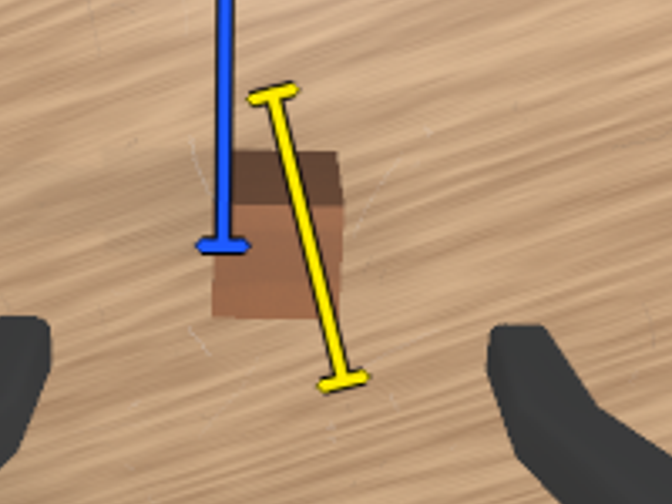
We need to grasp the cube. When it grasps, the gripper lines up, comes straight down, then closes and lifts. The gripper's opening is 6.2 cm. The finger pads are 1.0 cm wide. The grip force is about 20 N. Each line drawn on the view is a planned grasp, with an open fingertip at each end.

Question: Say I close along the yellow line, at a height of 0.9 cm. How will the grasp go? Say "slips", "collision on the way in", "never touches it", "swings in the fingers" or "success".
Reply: success
